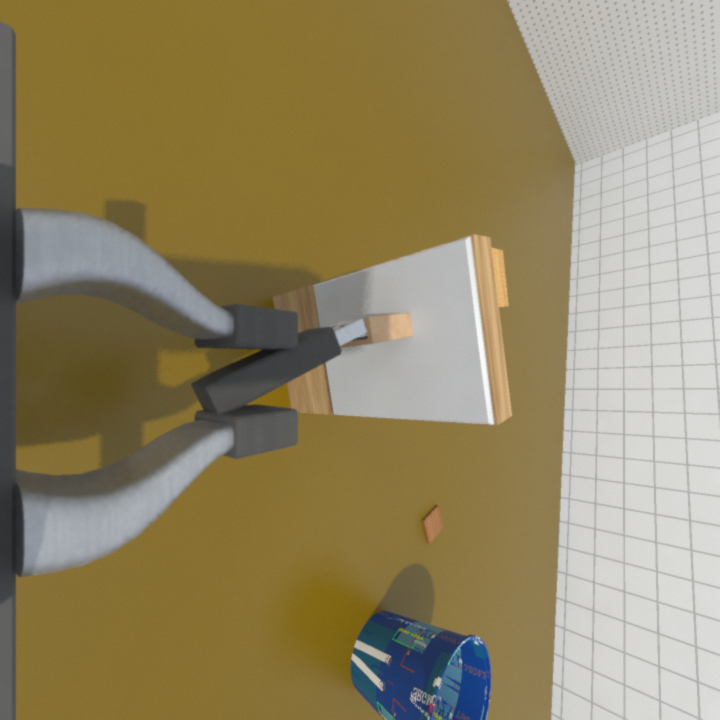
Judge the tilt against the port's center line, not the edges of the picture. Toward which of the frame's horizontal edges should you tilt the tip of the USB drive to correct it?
Toward the bottom edge
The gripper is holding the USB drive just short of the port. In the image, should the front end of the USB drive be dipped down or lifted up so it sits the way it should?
down
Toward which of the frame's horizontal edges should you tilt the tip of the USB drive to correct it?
Toward the bottom edge
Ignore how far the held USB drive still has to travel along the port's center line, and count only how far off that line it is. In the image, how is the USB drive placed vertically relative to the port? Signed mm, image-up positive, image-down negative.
+2 mm
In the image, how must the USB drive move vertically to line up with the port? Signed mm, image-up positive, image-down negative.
-2 mm
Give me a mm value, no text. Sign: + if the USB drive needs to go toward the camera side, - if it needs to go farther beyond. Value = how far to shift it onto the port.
-5
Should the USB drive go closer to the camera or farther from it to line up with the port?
Farther
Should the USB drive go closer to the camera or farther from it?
Farther
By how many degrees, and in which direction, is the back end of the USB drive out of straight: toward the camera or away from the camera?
10°, away from the camera
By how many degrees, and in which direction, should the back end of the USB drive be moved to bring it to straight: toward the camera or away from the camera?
10°, toward the camera
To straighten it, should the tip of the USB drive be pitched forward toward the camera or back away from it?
The tip should be pitched back away from the camera.
